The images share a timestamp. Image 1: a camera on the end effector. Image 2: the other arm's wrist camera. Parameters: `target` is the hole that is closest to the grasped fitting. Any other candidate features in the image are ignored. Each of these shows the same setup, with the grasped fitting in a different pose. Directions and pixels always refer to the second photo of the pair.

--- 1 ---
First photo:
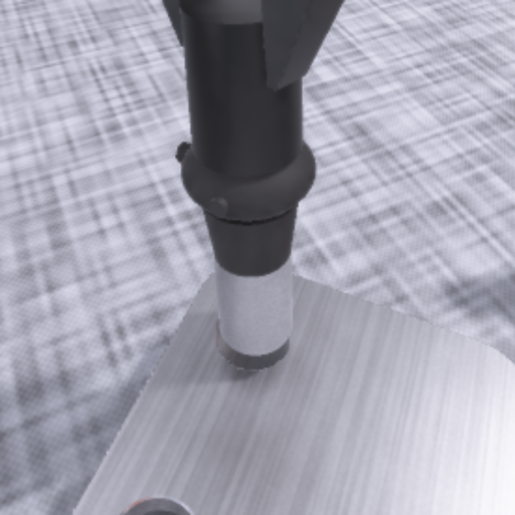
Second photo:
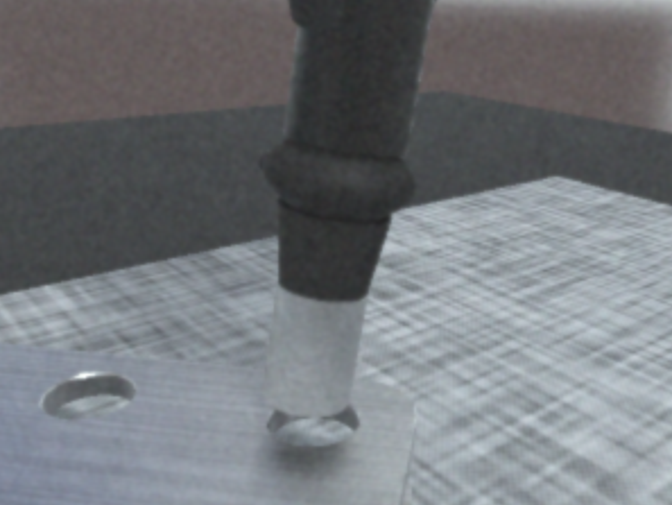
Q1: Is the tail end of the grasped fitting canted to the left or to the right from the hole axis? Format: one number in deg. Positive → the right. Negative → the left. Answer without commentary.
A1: 8.1

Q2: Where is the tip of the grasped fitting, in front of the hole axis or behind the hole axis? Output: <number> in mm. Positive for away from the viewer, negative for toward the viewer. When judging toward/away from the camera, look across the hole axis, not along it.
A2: -0.8

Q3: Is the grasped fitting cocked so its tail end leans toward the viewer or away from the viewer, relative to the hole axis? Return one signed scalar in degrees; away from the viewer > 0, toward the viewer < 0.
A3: 4.4

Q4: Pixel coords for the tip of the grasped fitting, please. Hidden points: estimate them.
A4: (306, 397)

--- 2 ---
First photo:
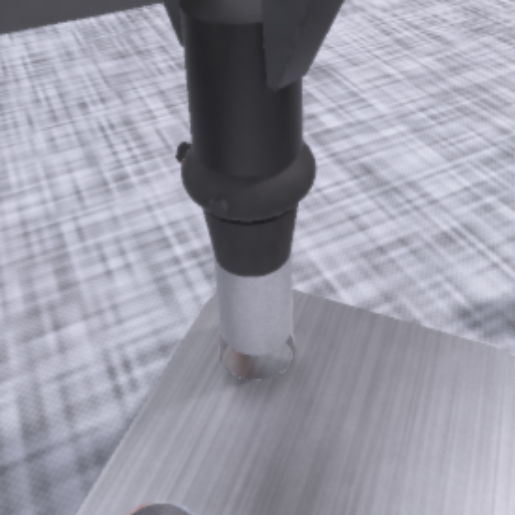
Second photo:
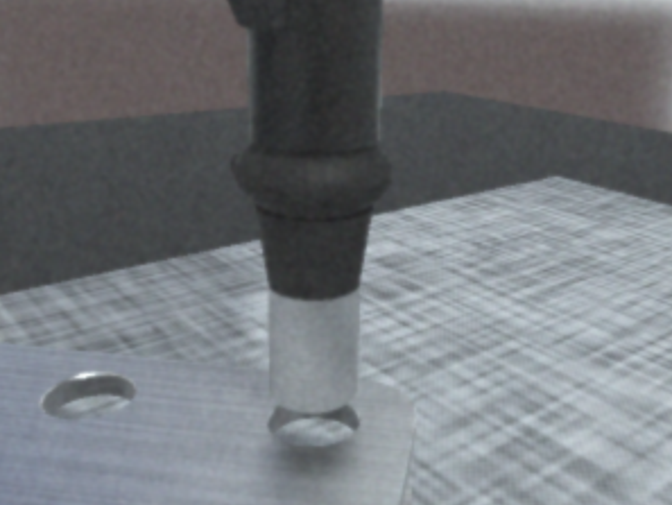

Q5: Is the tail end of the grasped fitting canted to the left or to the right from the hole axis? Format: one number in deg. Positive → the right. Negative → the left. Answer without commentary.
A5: 0.0

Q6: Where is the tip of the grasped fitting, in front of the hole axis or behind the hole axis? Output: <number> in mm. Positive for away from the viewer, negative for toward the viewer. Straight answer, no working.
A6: 0.0

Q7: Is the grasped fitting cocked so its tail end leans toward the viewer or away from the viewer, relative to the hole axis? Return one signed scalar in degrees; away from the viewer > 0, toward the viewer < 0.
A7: 0.0

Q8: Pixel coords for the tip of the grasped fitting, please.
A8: (313, 390)

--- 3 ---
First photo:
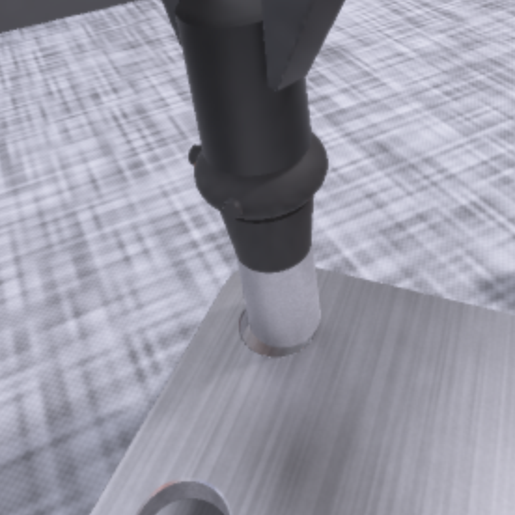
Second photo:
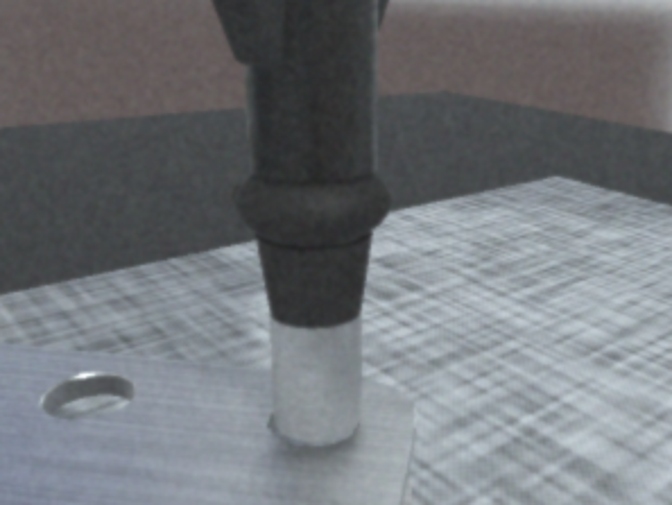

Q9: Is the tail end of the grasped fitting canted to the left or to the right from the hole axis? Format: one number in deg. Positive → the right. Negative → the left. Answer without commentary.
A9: -1.2

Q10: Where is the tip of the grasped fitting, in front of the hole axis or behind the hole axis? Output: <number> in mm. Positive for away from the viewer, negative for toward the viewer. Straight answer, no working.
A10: -1.7

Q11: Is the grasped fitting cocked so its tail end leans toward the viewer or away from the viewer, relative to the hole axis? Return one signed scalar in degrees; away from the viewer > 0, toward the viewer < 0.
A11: 2.7

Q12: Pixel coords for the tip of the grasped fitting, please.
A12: (318, 419)
